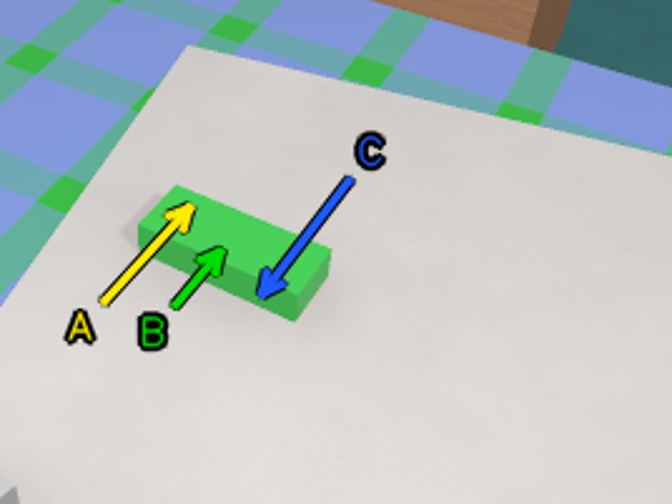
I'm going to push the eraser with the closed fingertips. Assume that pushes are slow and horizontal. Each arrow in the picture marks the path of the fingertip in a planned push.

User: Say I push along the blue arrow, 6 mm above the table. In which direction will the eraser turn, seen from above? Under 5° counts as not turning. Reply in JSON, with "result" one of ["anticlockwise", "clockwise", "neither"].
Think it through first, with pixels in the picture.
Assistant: The push goes from [349, 180] to [262, 293].
In the picture, it goes mostly down.
The center of mass is at [232, 250].
The push's line passes right of the center of mass.
Pushing down, right of the center of mass, turns it clockwise.
Answer: {"result": "clockwise"}
